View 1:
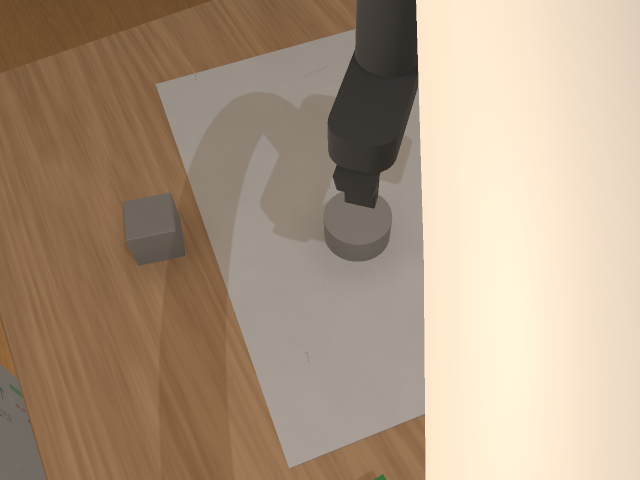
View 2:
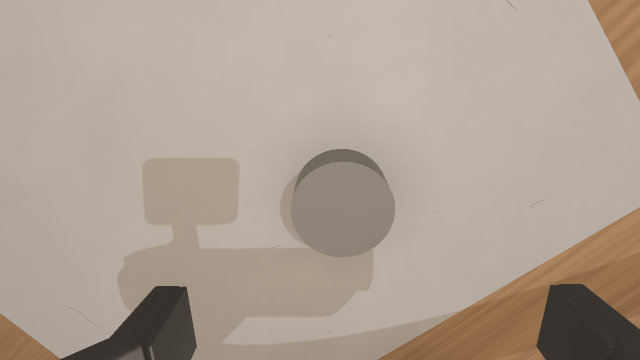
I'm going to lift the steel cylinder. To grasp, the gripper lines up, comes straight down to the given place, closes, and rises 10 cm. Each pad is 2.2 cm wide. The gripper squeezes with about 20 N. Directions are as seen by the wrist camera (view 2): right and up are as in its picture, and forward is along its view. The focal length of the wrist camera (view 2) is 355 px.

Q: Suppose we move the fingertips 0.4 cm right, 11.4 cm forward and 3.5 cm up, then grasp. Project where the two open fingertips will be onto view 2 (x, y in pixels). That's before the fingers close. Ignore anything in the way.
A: (264, 188) and (432, 186)

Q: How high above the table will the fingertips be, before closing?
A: 1.6 cm

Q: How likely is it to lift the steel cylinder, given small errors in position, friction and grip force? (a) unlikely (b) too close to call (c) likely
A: c

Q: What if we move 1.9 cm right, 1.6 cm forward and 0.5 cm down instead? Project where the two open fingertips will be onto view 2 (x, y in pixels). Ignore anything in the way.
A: (265, 314) and (570, 313)

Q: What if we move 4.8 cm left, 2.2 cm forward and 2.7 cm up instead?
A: (82, 217) and (368, 214)

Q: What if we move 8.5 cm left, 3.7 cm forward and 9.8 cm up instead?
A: (16, 38) and (269, 32)

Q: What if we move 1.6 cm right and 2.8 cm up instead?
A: (244, 224) and (596, 221)
